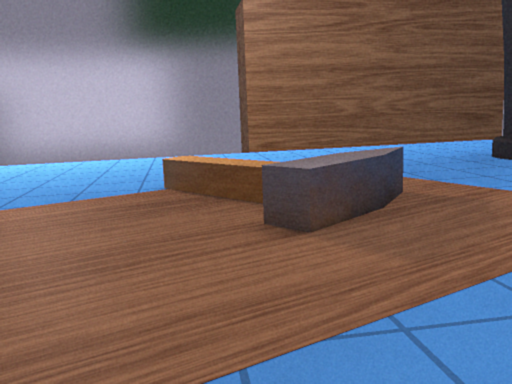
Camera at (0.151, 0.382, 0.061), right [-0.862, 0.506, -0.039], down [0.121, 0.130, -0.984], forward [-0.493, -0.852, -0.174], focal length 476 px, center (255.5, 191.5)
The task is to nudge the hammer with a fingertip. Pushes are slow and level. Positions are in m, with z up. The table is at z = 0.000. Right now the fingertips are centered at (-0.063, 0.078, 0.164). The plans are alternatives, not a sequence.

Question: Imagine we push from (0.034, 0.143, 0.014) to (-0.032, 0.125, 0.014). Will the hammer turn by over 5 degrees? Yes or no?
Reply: Yes

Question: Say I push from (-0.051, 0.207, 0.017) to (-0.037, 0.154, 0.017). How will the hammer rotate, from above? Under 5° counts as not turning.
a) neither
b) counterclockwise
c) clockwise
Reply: b

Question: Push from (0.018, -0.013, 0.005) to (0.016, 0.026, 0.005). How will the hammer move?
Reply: It slides along with almost no turn.

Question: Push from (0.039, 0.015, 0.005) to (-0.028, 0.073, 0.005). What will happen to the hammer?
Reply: It slides, and turns clockwise by about 25° (seen from above).

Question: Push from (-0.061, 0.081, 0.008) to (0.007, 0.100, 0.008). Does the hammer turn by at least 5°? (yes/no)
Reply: yes

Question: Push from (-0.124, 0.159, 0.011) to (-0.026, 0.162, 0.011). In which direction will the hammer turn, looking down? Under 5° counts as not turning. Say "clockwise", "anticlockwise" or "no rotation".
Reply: anticlockwise

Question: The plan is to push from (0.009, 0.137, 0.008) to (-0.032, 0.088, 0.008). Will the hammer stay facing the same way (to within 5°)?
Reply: No

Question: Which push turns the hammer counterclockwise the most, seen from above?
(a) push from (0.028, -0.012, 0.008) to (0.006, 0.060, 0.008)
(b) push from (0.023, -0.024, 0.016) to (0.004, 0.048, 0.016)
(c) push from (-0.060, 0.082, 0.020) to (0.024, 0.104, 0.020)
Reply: (c)

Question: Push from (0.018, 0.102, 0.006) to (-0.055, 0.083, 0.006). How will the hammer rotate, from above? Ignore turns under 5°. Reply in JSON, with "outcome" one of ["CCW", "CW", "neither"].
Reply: {"outcome": "CW"}
